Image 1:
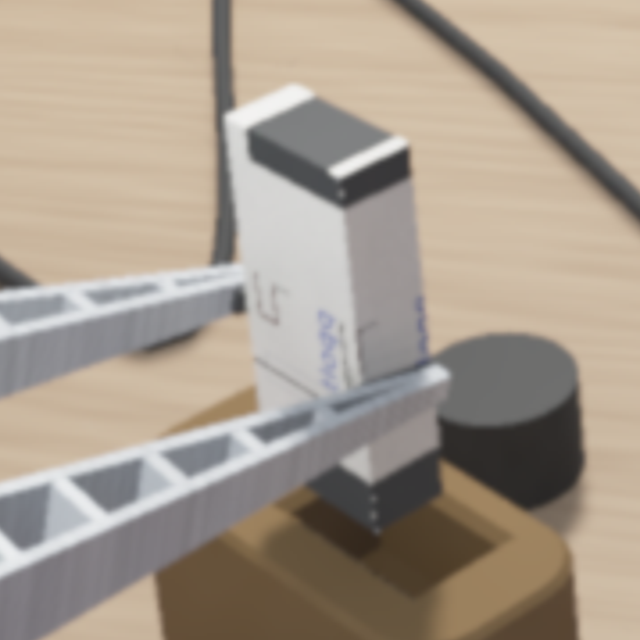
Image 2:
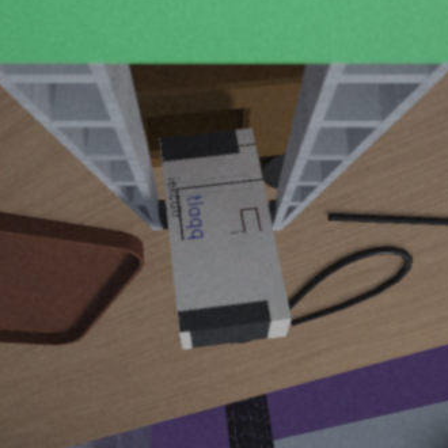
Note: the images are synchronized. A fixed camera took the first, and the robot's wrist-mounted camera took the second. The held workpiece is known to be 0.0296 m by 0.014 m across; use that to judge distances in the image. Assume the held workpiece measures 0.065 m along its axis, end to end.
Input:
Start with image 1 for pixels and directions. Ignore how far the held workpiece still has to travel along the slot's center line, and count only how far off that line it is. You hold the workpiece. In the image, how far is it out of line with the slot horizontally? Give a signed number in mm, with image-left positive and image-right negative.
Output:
+5.5 mm
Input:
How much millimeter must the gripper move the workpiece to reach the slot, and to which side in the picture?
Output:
5.5 mm to the right
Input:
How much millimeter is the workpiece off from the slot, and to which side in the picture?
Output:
5.5 mm to the left
